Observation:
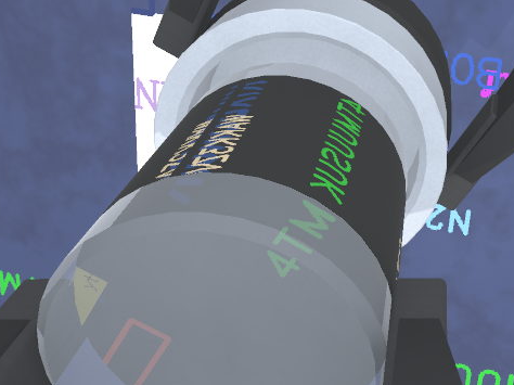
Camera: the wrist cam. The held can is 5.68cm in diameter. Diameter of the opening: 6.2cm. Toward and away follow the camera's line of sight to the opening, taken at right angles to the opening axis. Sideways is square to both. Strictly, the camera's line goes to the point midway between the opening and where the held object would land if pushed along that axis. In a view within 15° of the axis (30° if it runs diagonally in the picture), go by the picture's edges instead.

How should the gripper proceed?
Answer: It's lined up and straight, so push it straight in.
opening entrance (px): (301, 155)
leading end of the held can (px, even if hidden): (296, 168)
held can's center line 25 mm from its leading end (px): (276, 217)
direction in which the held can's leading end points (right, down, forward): [0.00, -0.47, 0.88]
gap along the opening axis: 8.0 mm
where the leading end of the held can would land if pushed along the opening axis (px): (301, 155)
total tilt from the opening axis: 0 degrees
